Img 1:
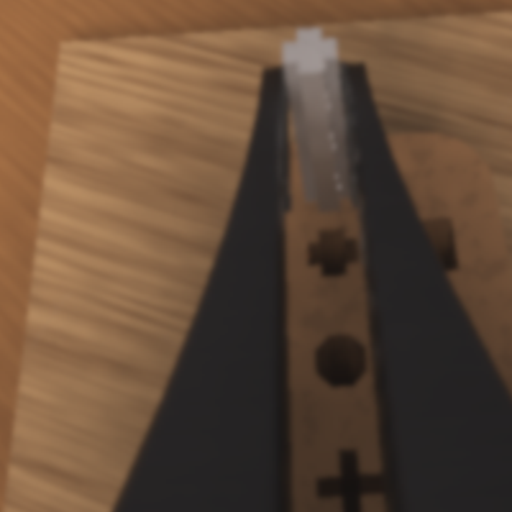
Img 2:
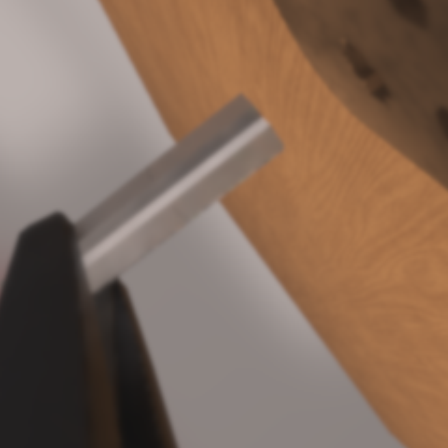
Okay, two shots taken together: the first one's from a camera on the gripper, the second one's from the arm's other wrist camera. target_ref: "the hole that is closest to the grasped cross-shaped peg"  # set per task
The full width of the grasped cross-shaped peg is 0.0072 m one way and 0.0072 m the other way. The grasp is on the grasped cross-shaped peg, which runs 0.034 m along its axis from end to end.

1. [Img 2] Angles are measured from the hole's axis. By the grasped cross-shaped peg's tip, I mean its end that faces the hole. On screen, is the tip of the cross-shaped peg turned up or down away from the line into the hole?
up
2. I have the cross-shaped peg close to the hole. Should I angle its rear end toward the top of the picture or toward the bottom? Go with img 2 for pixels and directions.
Top
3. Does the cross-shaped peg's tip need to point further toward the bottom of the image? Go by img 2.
Yes
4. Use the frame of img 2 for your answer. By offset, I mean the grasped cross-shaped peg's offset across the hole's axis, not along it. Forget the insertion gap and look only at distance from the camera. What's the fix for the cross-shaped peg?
Move it toward the camera.
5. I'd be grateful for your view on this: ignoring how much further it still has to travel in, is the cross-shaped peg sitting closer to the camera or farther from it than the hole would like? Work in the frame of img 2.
farther
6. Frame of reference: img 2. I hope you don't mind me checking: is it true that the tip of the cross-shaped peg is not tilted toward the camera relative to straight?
No
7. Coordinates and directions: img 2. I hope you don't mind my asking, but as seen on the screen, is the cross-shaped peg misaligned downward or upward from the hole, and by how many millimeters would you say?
Upward, 2.4 mm
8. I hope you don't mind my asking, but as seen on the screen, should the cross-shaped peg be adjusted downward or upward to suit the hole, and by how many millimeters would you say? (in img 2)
Downward, 2.4 mm
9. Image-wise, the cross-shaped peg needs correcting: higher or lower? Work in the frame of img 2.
Lower
